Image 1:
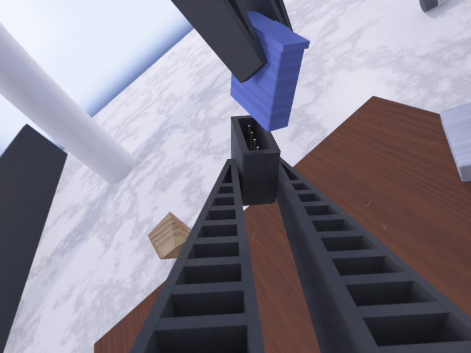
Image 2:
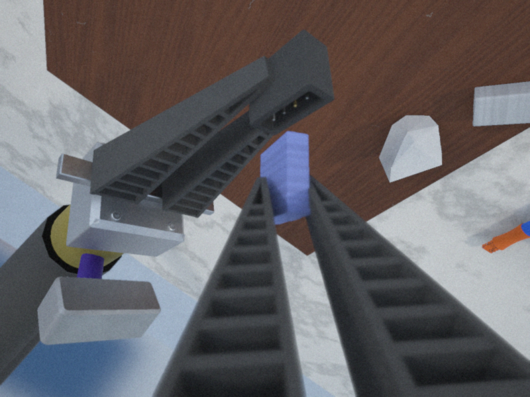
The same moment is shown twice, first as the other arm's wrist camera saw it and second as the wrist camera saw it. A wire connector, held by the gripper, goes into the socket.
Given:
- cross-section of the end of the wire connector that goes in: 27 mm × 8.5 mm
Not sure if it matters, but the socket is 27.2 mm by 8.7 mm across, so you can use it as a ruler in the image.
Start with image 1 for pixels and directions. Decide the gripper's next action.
Swing the wire connector's rear end 4° left and 8° away from the camera, pivoting on its leading end. Twist it 21° clockwise, as seen from its rear end. Move the wire connector 1.1 mm left and 5.1 mm away from the camera. Then push it straight in.

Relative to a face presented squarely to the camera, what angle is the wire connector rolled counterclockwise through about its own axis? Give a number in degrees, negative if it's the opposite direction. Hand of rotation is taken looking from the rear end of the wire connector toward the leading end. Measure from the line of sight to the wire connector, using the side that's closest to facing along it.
36

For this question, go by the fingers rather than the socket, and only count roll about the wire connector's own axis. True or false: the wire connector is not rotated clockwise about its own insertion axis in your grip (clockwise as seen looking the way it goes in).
False

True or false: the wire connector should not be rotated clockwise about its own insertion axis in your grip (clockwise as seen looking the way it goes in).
True
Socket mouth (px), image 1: [253, 132]
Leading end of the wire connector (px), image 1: [257, 110]
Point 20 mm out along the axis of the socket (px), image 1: [255, 83]
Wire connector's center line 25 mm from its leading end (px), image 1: [266, 38]
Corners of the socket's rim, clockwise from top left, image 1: [237, 118], [257, 117], [272, 149], [248, 150]
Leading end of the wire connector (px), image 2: [282, 145]
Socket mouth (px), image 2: [290, 112]
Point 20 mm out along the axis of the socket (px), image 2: [294, 159]
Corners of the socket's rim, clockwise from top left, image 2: [258, 124], [309, 90], [325, 99], [274, 131]
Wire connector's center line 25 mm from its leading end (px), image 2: [282, 209]
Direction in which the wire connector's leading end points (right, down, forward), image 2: [0.01, -0.98, 0.21]
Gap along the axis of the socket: 11.8 mm
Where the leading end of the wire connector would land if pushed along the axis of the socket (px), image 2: [280, 118]
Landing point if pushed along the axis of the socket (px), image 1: [255, 138]
